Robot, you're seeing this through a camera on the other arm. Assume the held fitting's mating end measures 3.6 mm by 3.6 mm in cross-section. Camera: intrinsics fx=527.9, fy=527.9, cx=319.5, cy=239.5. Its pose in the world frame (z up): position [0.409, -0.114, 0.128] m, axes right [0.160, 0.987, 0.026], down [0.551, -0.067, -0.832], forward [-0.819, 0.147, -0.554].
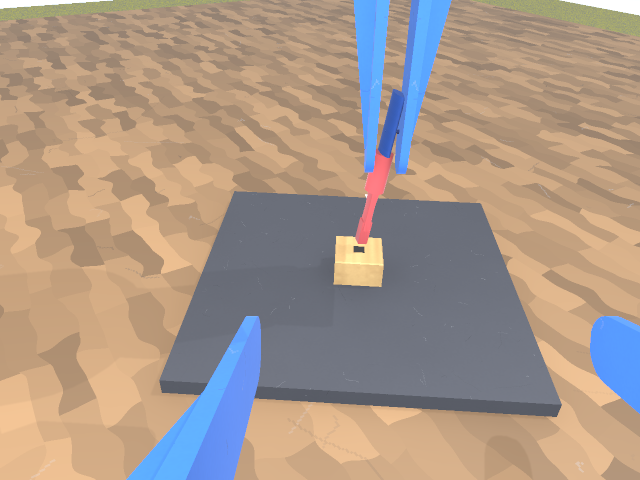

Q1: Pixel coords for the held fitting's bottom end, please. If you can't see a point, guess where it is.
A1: (360, 241)
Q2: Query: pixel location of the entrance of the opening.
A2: (359, 249)
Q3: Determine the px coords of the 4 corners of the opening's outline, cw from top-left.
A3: (353, 246), (364, 246), (364, 252), (353, 252)
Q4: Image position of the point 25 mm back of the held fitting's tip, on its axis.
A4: (376, 180)
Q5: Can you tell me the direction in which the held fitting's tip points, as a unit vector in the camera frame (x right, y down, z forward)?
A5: [-0.18, 0.85, 0.49]
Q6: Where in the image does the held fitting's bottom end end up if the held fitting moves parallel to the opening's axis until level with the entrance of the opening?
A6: (360, 247)
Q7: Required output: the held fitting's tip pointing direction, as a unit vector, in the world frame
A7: [0.04, -0.17, -0.99]
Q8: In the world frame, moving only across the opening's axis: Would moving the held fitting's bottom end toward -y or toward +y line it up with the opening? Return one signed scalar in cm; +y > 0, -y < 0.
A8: -0.1
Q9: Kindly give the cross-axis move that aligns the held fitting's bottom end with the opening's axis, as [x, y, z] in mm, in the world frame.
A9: [0.9, -0.6, 0.0]
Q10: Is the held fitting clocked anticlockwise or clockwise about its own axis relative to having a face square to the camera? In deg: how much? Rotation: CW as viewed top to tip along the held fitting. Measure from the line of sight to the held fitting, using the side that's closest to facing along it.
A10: Hard to tell from this view: somewhere between 1° anticlockwise and 43° anticlockwise. A closer look or another angle would help.
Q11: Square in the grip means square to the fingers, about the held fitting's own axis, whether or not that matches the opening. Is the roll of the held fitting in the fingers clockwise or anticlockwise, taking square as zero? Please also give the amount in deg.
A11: Unclear from this view: probably between 8° anticlockwise and 51° anticlockwise. A closer look or another angle would help.
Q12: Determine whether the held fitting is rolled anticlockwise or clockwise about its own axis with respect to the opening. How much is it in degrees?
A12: Unclear from this view: somewhere between 8° anticlockwise and 51° anticlockwise. A closer look or another angle would help.
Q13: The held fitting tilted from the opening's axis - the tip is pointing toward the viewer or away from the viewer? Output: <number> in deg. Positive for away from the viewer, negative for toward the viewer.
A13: -5
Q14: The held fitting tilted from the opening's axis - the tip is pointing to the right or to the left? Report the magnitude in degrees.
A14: 9° left
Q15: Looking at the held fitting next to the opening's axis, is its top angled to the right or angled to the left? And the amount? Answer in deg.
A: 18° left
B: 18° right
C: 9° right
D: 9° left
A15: C
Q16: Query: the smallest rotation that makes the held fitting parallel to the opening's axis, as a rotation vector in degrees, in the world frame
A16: [10, 2, 0]
